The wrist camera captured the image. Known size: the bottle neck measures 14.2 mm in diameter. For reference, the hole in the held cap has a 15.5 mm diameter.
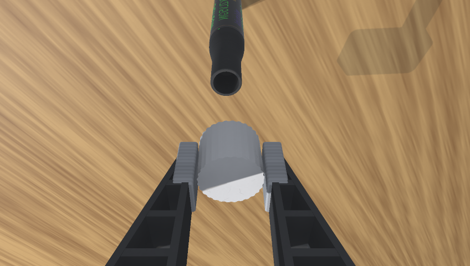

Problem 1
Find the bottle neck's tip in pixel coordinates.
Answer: [226, 83]
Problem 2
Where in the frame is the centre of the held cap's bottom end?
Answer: [229, 144]
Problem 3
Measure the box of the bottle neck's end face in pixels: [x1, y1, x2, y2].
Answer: [210, 69, 241, 96]
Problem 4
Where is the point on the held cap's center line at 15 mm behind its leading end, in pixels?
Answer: [230, 175]
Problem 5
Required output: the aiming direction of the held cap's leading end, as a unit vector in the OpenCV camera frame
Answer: [-0.03, -0.64, 0.77]
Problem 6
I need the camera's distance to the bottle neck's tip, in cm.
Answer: 14.9 cm
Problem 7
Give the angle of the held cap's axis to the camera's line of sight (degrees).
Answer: 42 deg
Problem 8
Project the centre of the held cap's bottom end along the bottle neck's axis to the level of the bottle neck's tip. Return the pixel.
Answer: [229, 85]
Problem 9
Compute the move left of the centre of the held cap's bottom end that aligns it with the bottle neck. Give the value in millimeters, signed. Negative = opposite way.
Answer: 1.6
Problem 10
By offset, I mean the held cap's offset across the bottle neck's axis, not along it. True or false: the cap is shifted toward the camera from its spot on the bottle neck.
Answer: False
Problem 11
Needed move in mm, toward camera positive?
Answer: 1.2 mm
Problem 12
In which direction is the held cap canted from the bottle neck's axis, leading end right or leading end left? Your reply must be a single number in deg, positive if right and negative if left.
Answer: -2
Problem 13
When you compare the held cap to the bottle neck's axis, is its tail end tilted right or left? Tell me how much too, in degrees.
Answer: Right, 2 deg
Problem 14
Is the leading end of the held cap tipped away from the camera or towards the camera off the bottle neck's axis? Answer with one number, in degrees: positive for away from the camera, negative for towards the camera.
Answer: 0
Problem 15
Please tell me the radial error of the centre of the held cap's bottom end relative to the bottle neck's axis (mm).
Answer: 2.0 mm
